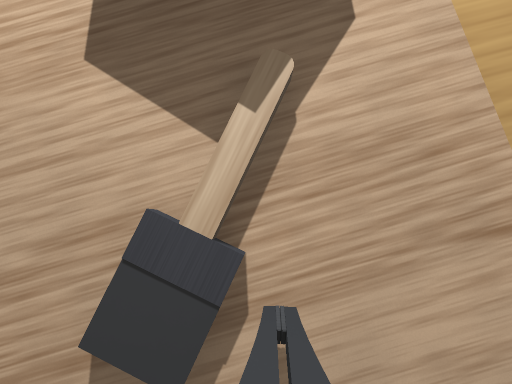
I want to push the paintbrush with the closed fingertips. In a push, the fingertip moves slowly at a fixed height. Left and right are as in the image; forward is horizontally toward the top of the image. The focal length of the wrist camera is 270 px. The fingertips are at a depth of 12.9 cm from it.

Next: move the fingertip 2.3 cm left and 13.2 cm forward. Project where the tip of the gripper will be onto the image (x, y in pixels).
(234, 52)

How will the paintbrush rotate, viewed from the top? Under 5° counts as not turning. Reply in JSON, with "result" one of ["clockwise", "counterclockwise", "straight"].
{"result": "counterclockwise"}
